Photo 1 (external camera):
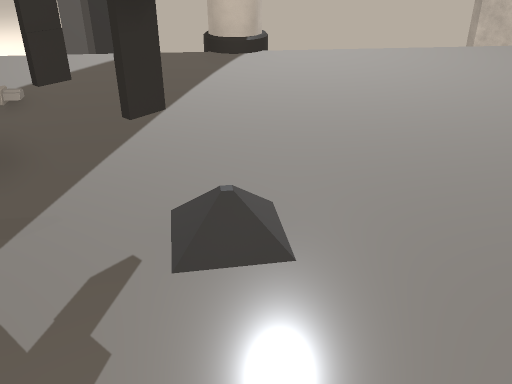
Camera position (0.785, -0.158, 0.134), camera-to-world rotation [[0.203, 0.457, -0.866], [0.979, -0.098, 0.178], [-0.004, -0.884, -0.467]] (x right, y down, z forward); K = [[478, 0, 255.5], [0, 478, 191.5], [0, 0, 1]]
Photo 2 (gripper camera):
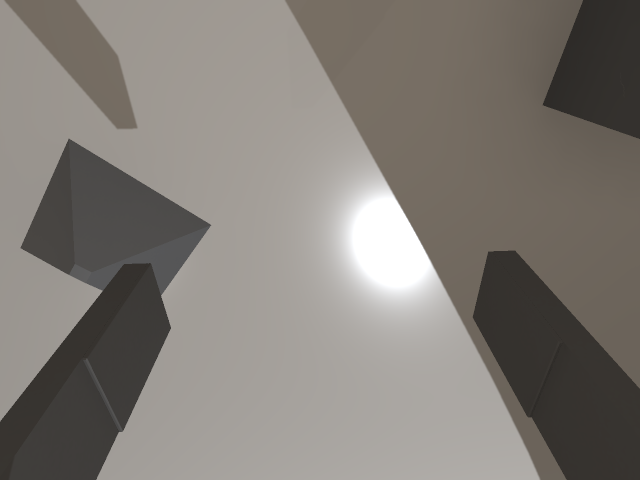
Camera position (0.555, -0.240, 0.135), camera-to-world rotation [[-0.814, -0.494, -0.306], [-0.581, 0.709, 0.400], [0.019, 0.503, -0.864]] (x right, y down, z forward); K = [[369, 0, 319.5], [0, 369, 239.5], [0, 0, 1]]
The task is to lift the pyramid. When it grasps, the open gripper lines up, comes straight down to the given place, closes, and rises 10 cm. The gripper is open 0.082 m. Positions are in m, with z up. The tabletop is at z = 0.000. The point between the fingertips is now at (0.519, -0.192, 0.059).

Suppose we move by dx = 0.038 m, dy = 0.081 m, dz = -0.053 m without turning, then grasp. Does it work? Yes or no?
No

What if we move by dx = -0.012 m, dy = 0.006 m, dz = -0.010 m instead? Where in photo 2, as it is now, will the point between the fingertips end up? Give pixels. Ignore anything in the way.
(339, 301)

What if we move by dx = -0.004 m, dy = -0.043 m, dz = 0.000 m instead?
(451, 170)
